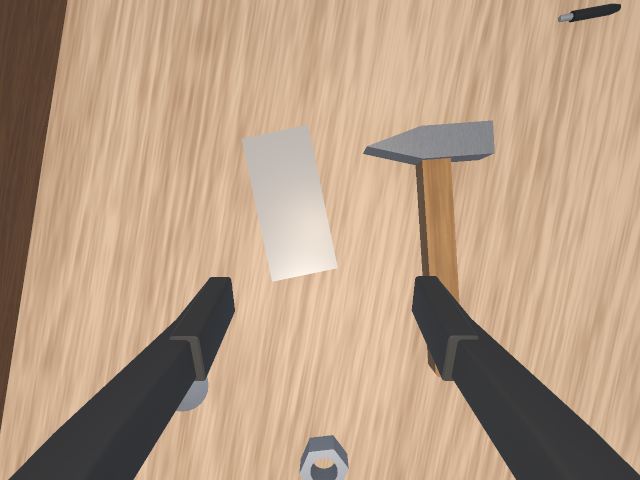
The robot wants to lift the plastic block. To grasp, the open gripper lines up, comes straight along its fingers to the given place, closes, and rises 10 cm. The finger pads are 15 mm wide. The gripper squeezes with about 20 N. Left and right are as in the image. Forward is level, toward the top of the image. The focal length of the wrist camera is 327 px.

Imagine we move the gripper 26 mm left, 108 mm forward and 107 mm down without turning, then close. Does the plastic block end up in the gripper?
No.

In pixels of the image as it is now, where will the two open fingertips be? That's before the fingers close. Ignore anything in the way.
(236, 123) and (340, 122)

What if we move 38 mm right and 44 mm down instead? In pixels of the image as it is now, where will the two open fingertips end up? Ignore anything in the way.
(321, 279) and (458, 279)

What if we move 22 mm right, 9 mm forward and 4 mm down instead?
(285, 272) and (460, 272)

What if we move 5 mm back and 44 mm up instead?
(194, 341) and (452, 340)

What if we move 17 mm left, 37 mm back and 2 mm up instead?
(193, 381) and (373, 380)
